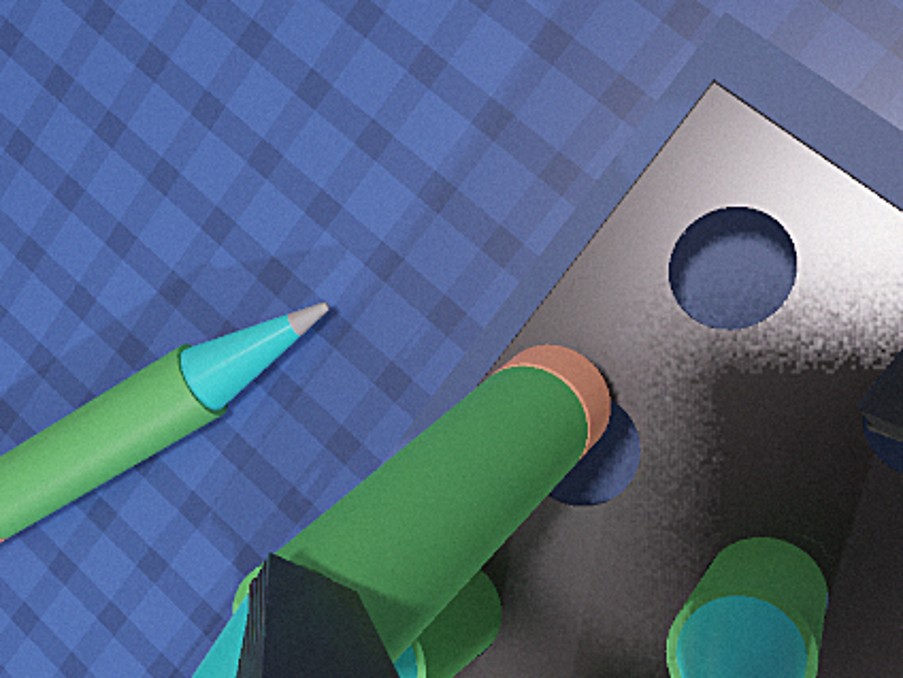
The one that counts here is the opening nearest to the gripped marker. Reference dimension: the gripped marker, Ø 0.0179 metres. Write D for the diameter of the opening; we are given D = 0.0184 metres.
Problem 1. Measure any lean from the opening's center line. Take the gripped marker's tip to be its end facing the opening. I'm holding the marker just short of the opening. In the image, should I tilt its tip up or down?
Down

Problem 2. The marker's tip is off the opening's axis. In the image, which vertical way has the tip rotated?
Up

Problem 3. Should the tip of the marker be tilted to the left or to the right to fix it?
The tip should be tilted to the left.

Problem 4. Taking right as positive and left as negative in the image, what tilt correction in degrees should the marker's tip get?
-8.0°

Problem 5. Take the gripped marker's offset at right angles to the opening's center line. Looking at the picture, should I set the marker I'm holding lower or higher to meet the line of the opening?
lower

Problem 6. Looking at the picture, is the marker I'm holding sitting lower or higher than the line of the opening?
higher

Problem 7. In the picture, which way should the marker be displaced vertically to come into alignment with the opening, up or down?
Down

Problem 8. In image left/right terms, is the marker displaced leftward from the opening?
Yes

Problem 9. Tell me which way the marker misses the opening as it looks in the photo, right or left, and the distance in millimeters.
Left, 2.1 millimeters

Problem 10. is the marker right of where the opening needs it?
no
